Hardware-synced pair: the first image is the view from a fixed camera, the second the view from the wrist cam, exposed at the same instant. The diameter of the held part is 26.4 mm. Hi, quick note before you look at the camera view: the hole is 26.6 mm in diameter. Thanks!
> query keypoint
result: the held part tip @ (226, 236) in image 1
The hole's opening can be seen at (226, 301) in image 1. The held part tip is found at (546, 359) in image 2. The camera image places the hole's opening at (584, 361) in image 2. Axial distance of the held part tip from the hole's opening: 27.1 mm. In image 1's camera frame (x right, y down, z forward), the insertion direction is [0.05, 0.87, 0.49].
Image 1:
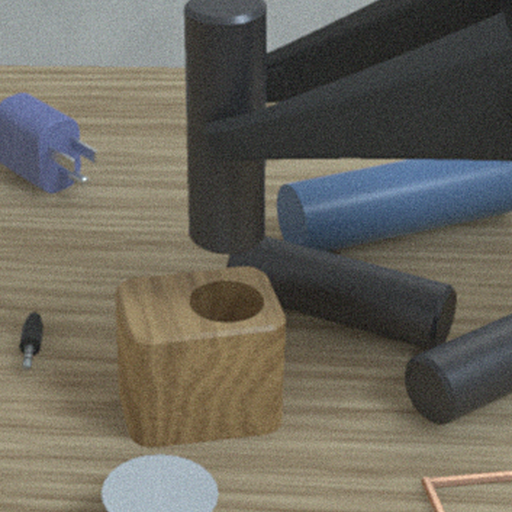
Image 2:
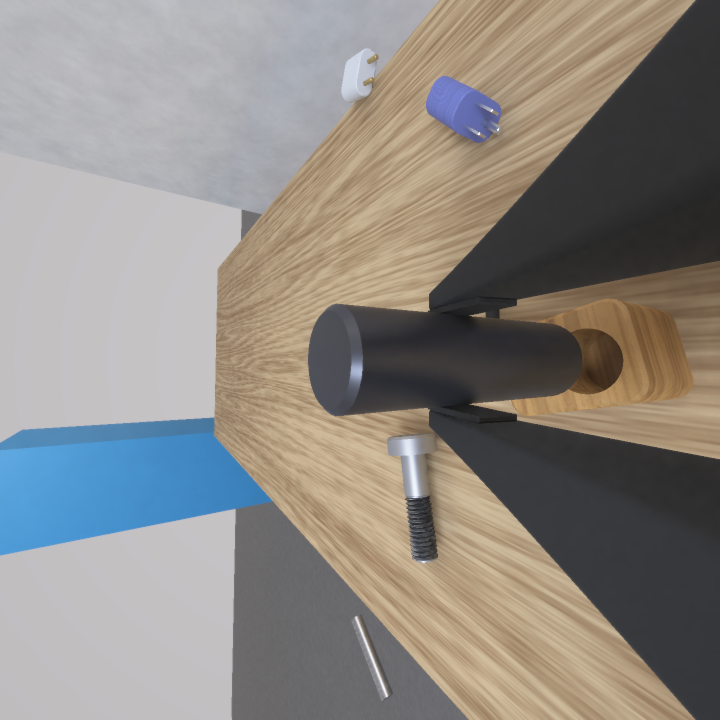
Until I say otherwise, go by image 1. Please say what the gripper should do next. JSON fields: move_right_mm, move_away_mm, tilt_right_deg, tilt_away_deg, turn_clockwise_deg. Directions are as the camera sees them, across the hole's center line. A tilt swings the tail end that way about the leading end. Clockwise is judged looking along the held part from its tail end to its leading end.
{"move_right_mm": 0.1, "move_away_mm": 0.0, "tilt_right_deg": 1, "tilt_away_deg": 1, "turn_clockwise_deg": 0}
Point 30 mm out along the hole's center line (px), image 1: (227, 229)
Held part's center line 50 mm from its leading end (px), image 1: (226, 108)
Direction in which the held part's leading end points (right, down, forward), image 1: [0.06, 0.86, 0.51]
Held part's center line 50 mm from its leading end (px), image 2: (446, 359)
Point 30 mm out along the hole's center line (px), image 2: (542, 359)
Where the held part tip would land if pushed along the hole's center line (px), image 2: (584, 361)
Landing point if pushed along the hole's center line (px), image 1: (226, 301)
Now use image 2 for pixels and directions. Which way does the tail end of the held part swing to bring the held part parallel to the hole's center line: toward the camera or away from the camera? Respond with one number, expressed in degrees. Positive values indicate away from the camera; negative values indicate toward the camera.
-0.7
